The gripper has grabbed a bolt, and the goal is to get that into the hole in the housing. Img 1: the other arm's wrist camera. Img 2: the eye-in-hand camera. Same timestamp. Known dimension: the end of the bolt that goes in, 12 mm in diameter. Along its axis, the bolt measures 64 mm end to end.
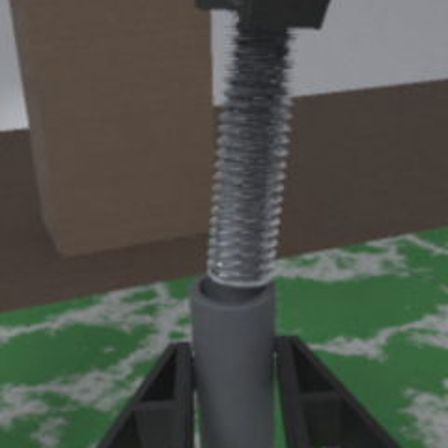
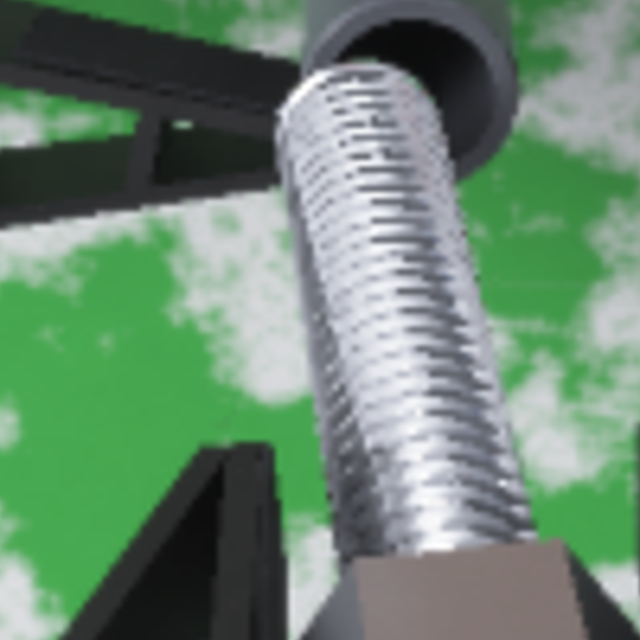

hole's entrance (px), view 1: (232, 286)
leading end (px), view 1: (239, 276)
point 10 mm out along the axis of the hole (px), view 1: (230, 236)
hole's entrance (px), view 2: (409, 98)
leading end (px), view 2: (357, 126)
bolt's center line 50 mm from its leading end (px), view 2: (451, 626)
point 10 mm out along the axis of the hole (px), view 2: (412, 158)
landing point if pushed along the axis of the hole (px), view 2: (357, 104)
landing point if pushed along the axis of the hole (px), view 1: (239, 295)
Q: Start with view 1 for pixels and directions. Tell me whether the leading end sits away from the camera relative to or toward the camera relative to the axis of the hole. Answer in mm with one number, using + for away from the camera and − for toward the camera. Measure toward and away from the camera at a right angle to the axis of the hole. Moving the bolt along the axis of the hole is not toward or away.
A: -4
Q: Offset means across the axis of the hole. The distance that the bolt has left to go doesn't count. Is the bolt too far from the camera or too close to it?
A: Too close to the camera, by 4 mm.
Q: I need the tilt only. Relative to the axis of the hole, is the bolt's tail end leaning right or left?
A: right
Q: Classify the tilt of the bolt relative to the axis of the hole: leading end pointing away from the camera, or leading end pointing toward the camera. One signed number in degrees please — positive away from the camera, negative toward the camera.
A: -7.7
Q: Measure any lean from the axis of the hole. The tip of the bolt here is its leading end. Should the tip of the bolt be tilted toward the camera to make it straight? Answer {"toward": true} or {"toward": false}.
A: {"toward": false}
